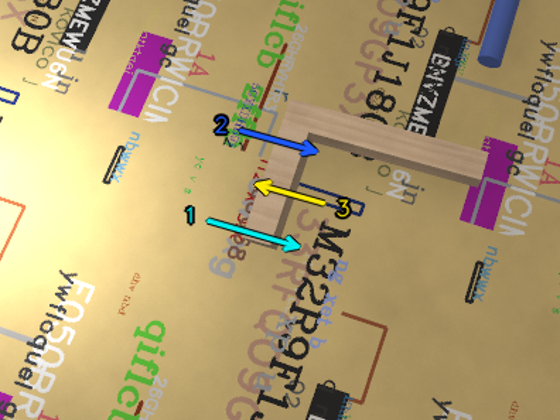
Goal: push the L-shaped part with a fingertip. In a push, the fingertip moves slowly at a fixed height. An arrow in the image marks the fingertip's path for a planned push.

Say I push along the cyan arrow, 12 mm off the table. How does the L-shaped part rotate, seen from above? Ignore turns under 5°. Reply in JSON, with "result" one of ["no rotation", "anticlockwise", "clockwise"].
{"result": "anticlockwise"}
